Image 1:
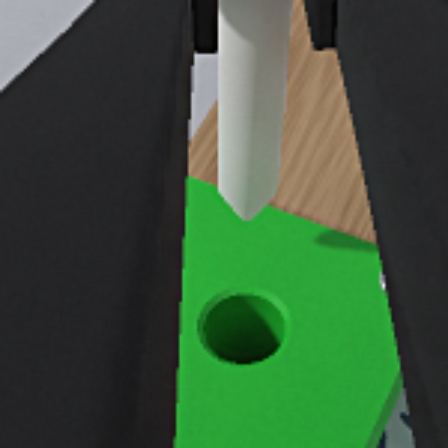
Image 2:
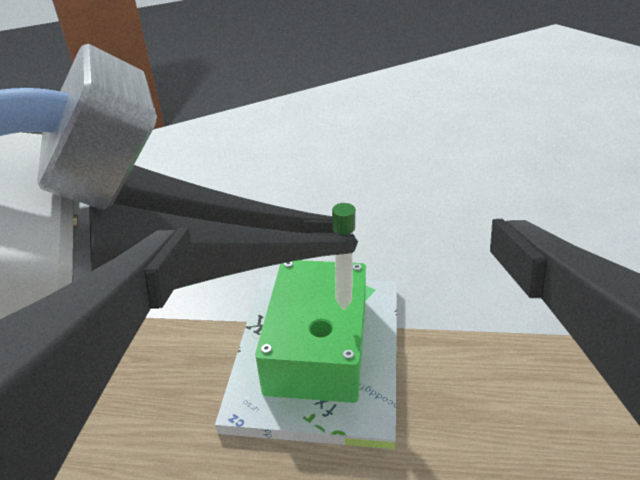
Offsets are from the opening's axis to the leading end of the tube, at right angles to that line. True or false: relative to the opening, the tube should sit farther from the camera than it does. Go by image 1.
False
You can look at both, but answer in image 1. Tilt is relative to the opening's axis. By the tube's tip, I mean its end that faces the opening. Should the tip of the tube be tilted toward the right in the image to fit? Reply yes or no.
yes
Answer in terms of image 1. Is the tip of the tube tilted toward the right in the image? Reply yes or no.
no
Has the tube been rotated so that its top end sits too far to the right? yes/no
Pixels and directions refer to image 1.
yes
